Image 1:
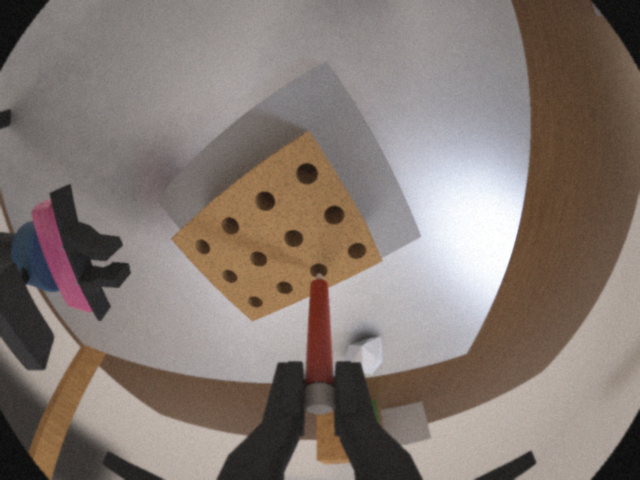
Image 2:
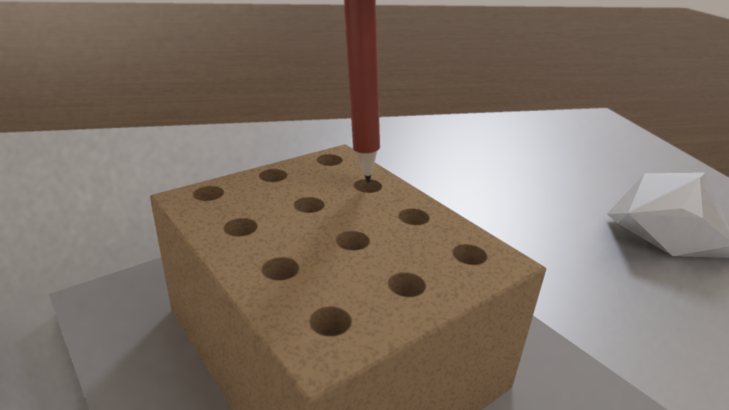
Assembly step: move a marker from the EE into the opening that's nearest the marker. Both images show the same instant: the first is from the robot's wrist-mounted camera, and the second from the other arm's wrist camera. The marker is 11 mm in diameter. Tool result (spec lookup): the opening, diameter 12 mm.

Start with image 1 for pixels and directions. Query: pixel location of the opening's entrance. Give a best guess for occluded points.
[318, 270]

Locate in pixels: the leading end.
[319, 272]

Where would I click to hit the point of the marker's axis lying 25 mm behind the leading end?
[319, 295]

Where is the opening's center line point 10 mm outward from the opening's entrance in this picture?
[318, 280]

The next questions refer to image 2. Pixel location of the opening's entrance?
[367, 185]

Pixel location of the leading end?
[368, 182]

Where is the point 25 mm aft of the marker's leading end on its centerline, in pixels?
[365, 126]

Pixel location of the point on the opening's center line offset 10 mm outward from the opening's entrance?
[369, 164]

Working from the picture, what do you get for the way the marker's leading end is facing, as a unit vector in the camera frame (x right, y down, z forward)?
[0.04, 0.85, 0.52]

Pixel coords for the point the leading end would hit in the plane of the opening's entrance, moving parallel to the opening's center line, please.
[368, 185]

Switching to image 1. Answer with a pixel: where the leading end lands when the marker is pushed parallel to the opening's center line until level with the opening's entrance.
[319, 271]

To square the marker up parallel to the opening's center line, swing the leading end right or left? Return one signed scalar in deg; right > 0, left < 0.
0

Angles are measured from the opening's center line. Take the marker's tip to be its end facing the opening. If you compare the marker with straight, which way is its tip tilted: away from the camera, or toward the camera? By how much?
Away from the camera, 5 degrees

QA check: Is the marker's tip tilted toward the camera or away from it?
The tip is tilted 5° away from the camera.

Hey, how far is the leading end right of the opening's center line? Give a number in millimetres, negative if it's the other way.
0

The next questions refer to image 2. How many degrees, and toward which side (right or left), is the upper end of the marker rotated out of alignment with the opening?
5° to the left

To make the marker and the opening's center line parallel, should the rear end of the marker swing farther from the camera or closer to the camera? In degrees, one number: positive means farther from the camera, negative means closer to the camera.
1
